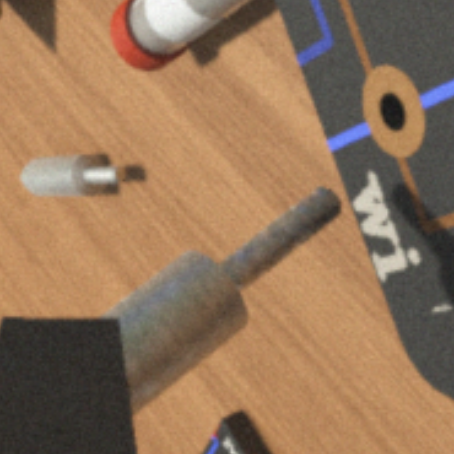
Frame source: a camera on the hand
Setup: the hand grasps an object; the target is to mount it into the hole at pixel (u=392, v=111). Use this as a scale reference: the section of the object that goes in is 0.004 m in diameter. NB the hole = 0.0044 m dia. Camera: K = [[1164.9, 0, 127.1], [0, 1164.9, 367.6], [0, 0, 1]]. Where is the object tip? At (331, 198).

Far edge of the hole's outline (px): (381, 116)
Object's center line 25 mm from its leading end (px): (166, 327)
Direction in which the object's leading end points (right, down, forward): [0.75, -0.59, 0.30]
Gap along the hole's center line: 6.8 mm
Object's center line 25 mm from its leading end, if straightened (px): (139, 273)
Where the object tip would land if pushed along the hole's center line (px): (379, 180)
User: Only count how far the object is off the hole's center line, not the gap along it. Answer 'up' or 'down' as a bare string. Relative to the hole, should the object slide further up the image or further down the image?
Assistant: up
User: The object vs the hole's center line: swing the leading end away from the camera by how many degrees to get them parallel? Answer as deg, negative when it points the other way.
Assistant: 0.8
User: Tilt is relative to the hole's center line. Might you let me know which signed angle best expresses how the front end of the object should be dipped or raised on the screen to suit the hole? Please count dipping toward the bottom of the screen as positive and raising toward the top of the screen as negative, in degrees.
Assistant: +14.8°
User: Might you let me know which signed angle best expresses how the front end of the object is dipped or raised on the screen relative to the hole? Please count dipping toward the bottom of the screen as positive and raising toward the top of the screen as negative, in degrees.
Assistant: -14.8°
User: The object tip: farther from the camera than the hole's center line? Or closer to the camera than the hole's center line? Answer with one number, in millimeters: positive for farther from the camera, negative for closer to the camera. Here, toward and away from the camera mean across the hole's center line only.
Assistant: 6.4
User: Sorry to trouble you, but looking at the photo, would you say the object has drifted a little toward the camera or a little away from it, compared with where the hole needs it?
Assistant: away
